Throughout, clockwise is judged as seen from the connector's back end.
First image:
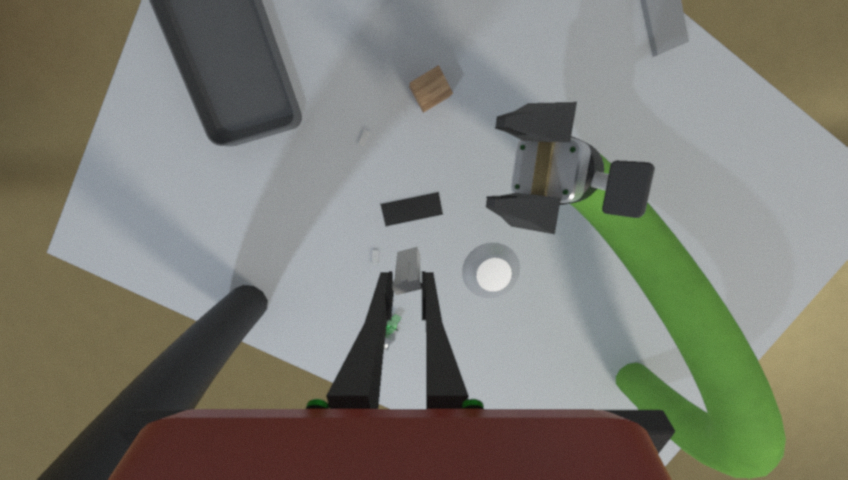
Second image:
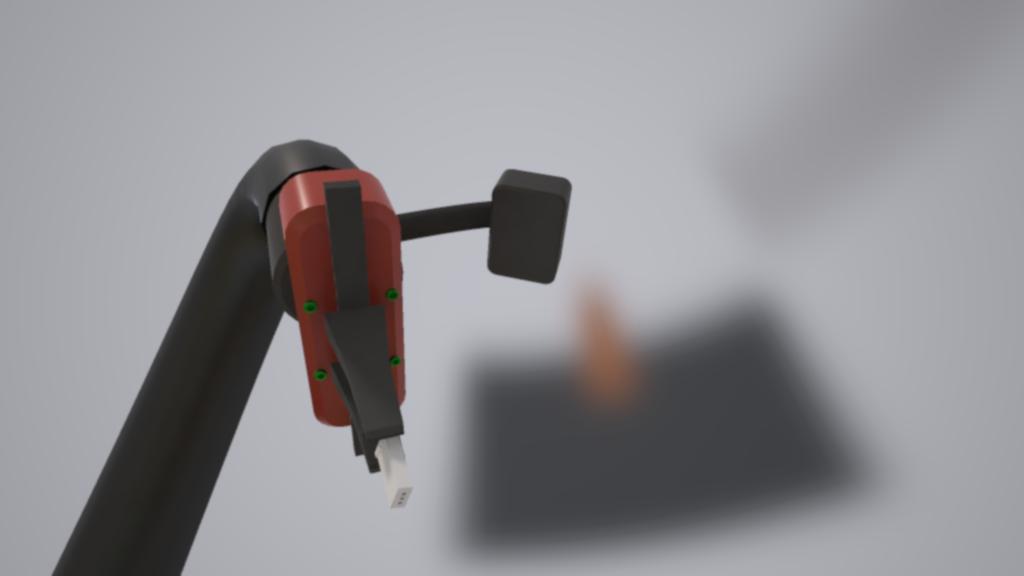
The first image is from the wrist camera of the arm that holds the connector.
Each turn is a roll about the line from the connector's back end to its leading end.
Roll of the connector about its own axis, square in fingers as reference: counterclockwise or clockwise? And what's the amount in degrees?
18° counterclockwise
